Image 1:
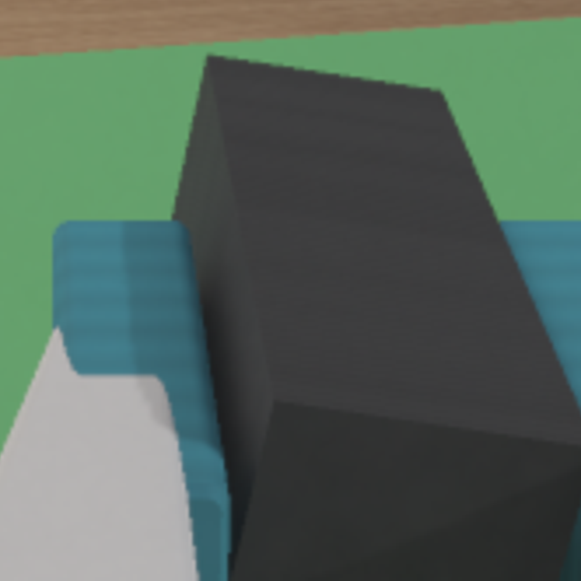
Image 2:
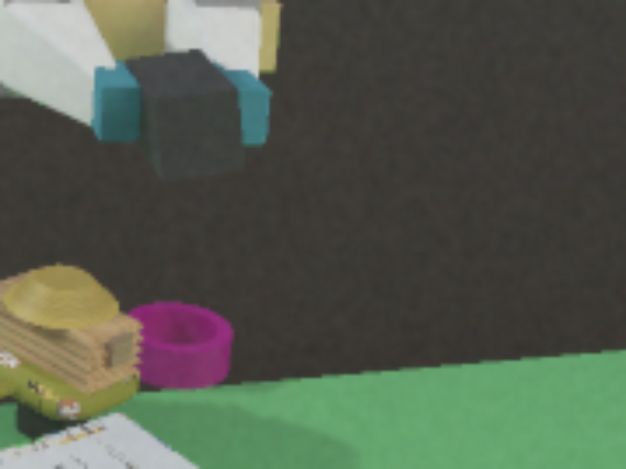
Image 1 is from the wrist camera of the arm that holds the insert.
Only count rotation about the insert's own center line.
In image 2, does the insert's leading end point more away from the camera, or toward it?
Toward

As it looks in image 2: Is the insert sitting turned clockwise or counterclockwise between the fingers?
Counterclockwise

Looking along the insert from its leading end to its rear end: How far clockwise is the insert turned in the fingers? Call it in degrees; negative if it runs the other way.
-9.7
